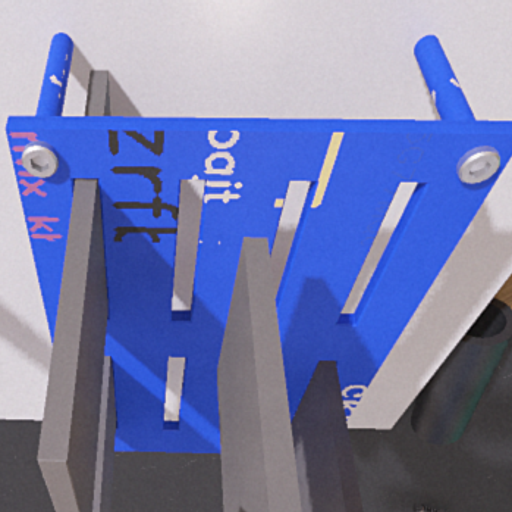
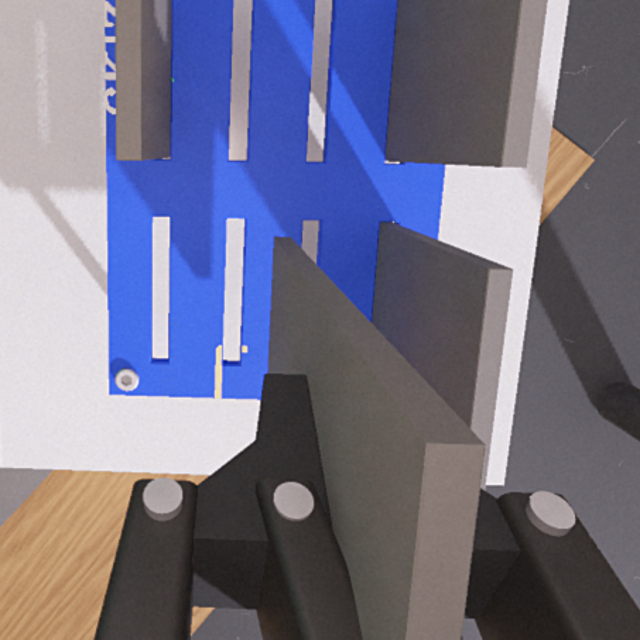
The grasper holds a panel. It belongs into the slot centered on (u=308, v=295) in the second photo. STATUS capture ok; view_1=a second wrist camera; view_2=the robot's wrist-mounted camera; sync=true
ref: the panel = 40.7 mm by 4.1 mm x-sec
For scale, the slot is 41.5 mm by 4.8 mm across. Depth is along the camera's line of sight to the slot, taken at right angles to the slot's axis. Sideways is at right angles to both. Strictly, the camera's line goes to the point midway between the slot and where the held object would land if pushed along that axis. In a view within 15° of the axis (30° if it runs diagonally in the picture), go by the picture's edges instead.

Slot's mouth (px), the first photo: (186, 261)
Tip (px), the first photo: (238, 313)
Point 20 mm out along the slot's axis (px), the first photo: (187, 334)
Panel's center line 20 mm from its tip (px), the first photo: (244, 399)
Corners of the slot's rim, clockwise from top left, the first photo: (181, 181), (206, 181), (190, 322), (171, 321)
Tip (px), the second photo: (278, 317)
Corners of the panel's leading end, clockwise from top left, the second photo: (273, 236), (290, 236), (282, 395), (266, 394)
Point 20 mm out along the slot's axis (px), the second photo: (322, 317)
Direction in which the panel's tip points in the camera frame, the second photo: [0.03, -0.18, 0.98]
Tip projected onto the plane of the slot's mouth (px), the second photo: (271, 300)
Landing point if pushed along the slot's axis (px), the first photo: (233, 256)
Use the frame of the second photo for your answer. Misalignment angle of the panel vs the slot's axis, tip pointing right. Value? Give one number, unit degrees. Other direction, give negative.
0
